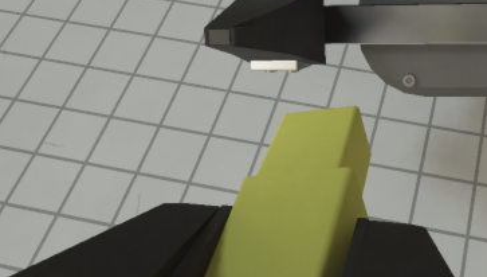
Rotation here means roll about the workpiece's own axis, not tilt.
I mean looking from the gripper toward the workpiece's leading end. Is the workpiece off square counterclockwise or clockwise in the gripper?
counterclockwise

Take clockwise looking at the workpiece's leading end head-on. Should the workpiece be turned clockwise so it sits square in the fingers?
no

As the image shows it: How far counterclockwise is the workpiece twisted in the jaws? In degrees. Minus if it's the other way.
14

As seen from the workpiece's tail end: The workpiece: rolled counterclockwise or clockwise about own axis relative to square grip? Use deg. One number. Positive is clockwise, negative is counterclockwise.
-14
